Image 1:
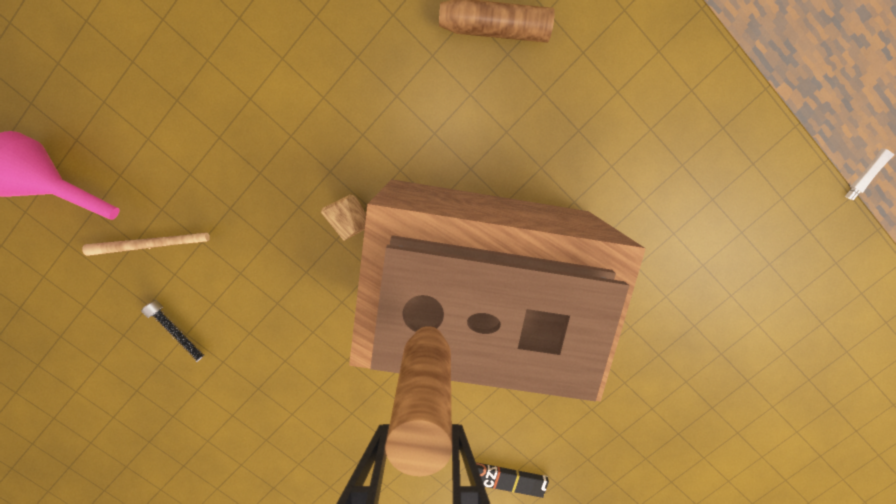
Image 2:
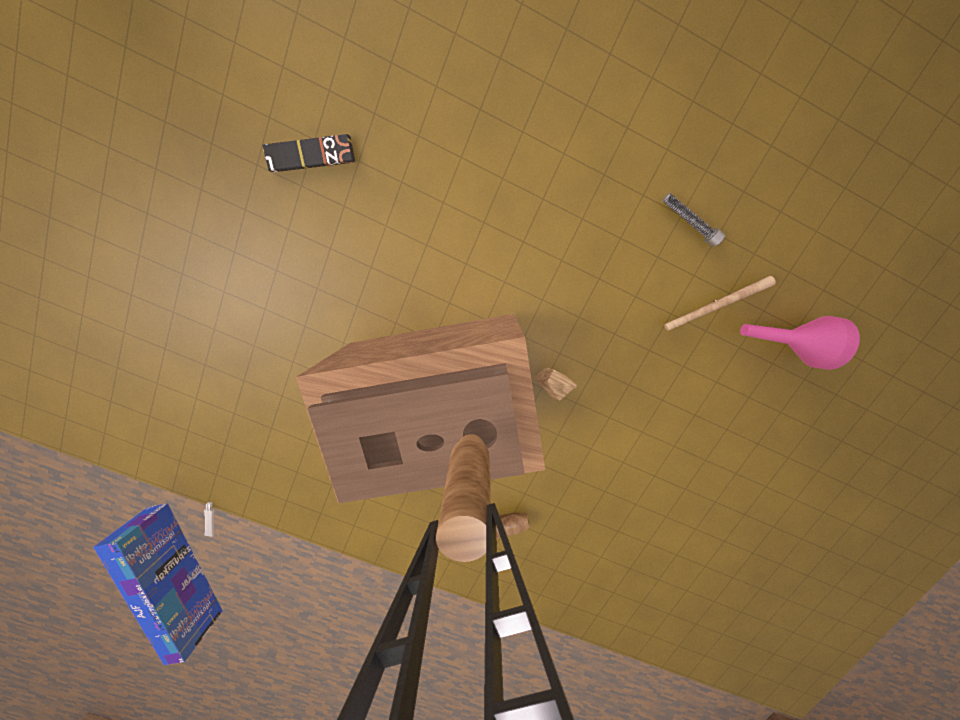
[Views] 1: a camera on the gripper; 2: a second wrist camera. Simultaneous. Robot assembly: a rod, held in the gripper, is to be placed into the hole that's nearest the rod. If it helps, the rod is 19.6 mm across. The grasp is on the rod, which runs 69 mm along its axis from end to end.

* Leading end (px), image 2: (471, 445)
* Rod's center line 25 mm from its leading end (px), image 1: (425, 370)
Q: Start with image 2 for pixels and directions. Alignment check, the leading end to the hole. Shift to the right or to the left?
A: Right
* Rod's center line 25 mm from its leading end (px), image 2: (469, 471)
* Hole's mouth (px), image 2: (480, 434)
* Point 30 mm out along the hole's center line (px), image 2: (479, 461)
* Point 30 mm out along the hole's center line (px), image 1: (419, 344)
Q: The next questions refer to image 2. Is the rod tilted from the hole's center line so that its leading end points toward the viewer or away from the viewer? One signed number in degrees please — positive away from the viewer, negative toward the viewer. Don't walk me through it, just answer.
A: 0
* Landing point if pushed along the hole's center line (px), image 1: (429, 322)
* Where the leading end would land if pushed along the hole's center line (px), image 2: (472, 430)
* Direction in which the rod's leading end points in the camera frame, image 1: [0.00, -0.28, 0.96]
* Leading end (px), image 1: (428, 340)
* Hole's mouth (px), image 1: (423, 314)
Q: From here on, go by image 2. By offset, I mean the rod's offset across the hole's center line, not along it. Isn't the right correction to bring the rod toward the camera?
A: No
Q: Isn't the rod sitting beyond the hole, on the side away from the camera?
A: No
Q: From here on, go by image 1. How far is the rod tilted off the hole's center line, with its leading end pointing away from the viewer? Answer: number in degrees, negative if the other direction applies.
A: 0
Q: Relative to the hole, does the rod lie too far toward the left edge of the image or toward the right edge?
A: It lies too far toward the right edge.
